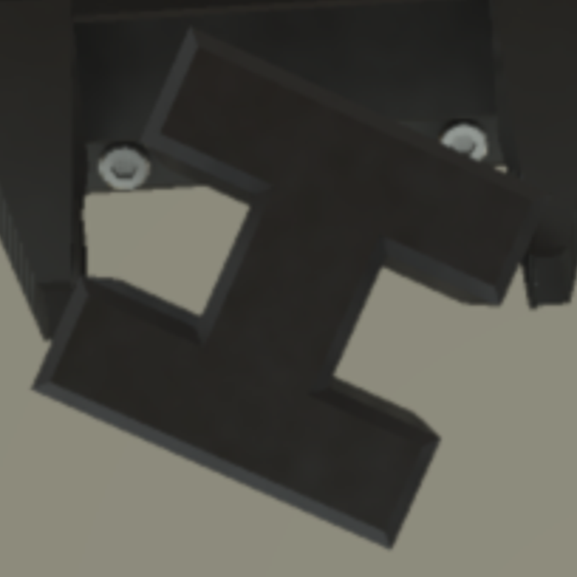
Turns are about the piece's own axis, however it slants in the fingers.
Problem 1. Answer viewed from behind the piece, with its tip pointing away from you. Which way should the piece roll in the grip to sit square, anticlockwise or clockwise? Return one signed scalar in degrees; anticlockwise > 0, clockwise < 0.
-29
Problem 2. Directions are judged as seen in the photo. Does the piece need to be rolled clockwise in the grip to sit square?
no
